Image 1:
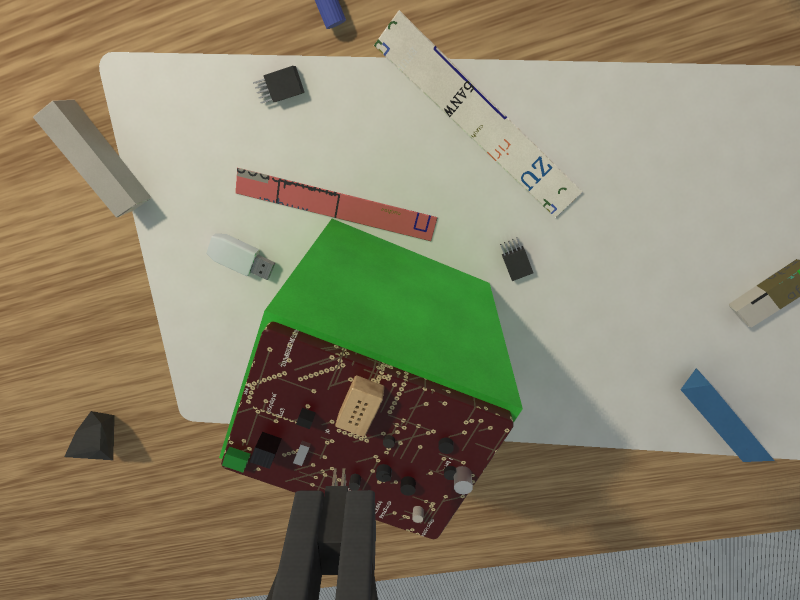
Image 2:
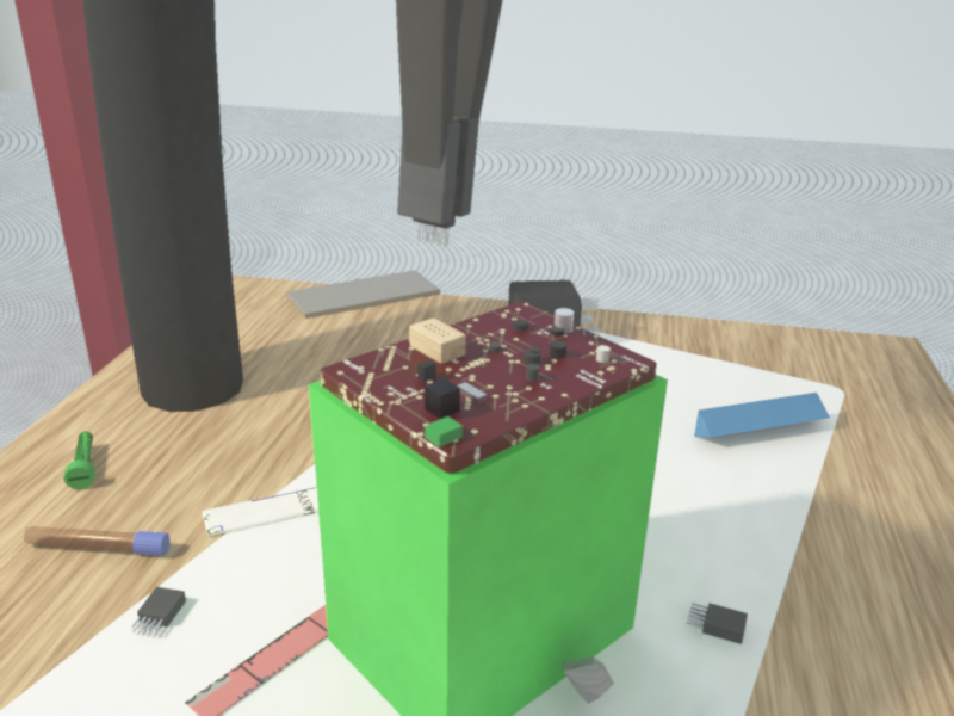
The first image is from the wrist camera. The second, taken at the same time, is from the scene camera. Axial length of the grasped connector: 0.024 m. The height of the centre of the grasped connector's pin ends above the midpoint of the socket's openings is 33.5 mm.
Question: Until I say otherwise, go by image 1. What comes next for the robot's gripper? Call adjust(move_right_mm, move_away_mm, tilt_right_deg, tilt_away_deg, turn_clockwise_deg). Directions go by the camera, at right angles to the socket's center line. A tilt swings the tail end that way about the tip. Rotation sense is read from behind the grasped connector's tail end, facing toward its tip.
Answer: adjust(0.6, 1.9, -5, -1, 22)
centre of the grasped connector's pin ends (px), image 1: (340,481)
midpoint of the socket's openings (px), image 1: (358,413)
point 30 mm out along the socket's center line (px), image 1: (343,477)
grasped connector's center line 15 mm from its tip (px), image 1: (335,526)
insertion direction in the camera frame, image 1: [0.07, -0.43, 0.90]
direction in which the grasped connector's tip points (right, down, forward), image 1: [-0.01, -0.47, 0.88]
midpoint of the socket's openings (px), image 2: (437,330)
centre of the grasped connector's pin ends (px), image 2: (432,243)
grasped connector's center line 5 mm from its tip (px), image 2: (433,229)
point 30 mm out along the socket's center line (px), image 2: (437,253)
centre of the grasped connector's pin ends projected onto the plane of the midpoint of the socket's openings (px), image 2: (432,329)
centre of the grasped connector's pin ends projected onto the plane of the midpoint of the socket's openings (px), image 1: (357,409)
